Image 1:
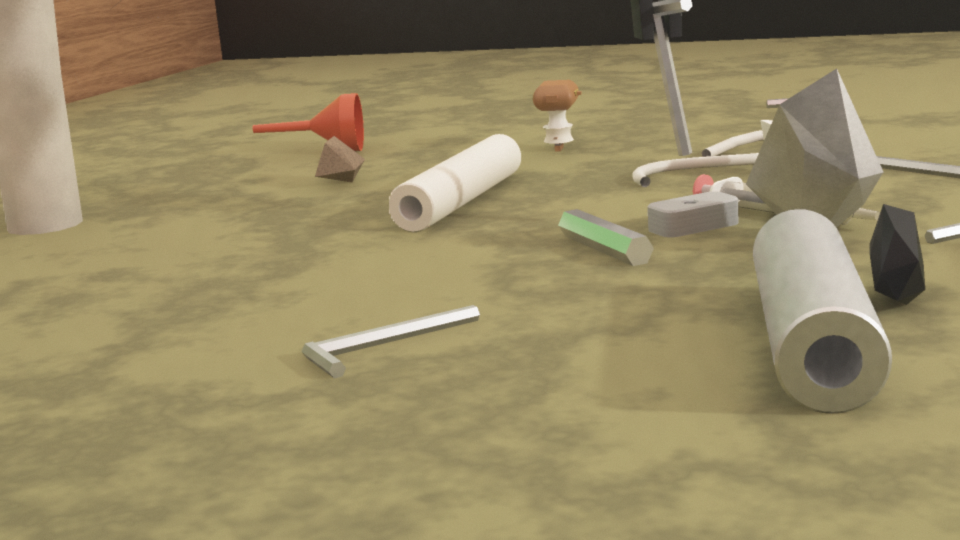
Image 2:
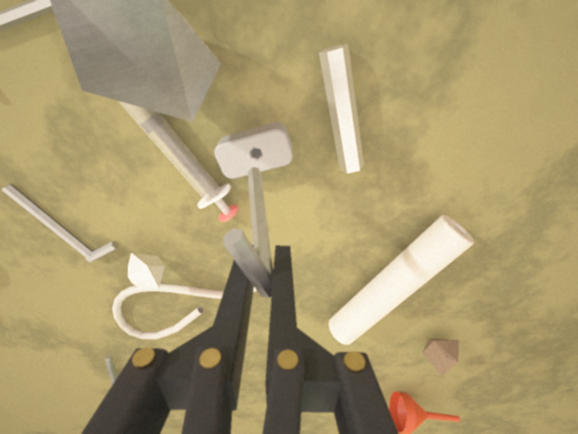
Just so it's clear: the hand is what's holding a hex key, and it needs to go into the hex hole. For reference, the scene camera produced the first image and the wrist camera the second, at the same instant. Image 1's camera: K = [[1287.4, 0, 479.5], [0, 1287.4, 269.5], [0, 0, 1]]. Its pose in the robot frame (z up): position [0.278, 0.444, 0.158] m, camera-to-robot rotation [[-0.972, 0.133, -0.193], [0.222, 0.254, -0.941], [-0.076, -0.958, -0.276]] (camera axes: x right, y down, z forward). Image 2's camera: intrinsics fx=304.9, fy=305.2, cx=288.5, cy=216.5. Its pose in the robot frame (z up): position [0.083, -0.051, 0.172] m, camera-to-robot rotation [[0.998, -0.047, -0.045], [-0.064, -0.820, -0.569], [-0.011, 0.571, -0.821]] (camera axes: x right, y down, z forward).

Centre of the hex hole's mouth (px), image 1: [689, 201]
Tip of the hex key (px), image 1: [685, 154]
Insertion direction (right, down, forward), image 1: [0.08, 0.96, 0.28]
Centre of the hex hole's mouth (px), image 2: [256, 154]
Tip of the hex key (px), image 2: [254, 171]
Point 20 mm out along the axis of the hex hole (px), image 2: [252, 169]
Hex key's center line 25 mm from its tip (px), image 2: [257, 202]
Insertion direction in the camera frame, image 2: [0.01, -0.57, 0.82]
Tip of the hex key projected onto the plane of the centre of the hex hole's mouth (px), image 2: [258, 153]
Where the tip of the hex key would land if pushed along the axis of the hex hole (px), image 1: [687, 202]
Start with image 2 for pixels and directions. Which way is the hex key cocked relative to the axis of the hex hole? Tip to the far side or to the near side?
Near side
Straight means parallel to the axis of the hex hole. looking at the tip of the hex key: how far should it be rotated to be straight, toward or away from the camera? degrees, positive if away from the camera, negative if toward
+3°
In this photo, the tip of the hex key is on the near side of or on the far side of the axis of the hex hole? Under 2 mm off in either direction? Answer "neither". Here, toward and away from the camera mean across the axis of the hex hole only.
neither
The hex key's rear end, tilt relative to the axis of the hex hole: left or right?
Right
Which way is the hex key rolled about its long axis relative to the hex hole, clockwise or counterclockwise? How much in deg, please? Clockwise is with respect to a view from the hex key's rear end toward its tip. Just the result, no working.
3 degrees counterclockwise
